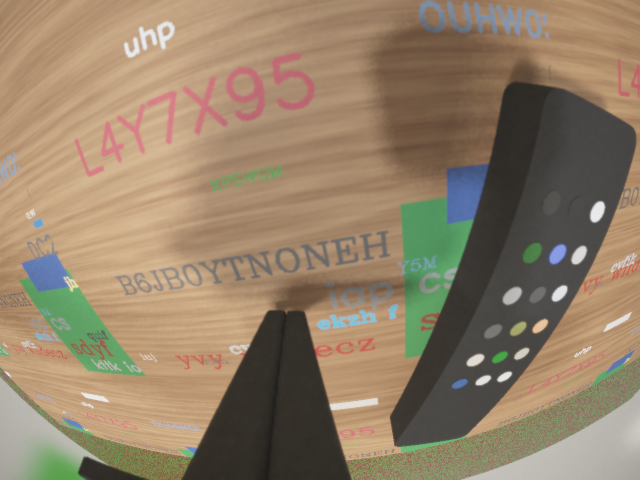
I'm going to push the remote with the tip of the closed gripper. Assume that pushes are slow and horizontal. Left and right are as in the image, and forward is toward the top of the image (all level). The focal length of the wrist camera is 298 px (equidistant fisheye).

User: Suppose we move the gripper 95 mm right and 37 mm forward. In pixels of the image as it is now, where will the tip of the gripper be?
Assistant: (556, 223)

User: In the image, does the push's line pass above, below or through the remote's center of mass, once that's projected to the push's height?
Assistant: Above it

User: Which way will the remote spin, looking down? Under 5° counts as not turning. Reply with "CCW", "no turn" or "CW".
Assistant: CW

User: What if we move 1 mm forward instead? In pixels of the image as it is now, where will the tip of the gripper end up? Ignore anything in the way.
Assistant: (286, 315)
